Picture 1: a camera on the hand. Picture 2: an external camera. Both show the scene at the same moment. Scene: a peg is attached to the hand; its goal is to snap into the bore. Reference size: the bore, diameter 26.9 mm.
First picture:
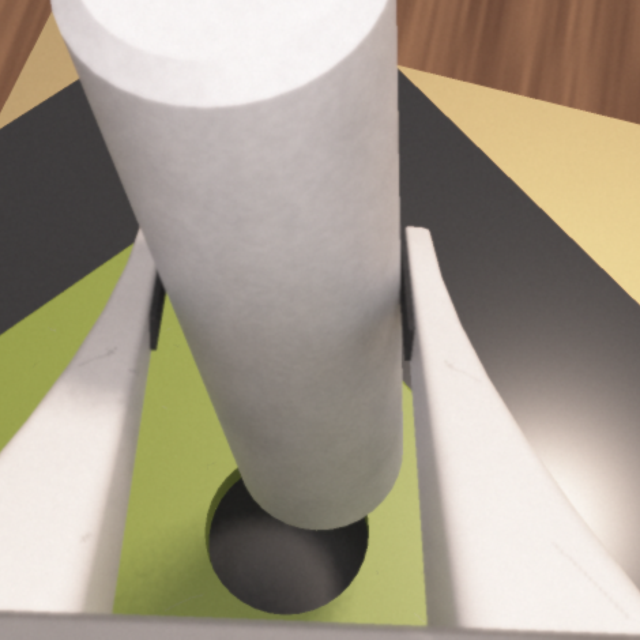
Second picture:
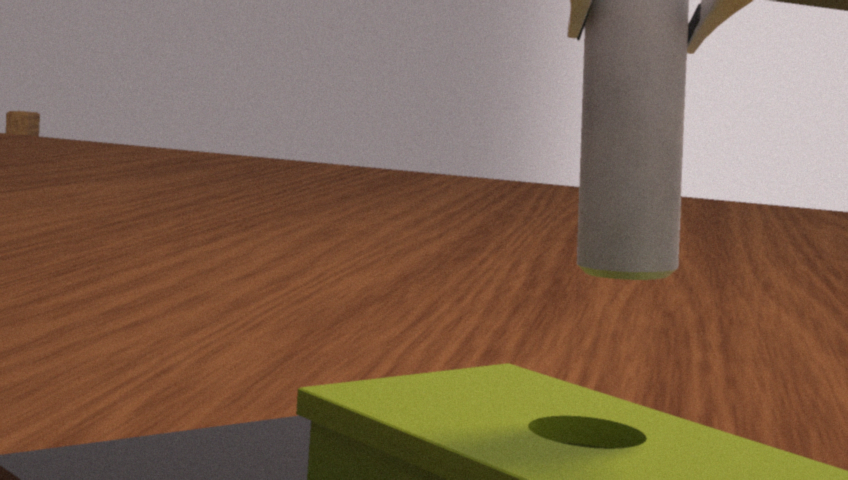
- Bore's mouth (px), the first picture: (286, 530)
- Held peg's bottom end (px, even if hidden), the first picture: (320, 451)
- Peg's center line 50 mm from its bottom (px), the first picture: (288, 296)
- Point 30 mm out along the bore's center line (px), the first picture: (279, 479)
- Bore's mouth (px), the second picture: (587, 431)
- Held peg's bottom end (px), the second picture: (626, 274)
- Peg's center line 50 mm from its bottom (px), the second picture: (635, 50)
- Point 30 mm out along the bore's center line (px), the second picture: (599, 301)
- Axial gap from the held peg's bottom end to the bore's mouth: 36.4 mm
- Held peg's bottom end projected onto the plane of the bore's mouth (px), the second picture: (611, 430)
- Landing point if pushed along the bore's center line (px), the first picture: (323, 517)
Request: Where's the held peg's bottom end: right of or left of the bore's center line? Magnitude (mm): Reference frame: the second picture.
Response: Right, 5.5 mm
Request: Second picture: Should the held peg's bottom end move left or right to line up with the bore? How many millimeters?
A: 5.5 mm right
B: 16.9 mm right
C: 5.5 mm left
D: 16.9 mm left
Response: C
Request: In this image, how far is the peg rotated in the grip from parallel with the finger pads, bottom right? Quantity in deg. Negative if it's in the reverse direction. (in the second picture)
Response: 6
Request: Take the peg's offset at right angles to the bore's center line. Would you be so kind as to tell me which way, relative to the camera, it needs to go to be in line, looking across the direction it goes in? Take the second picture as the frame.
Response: Toward the camera
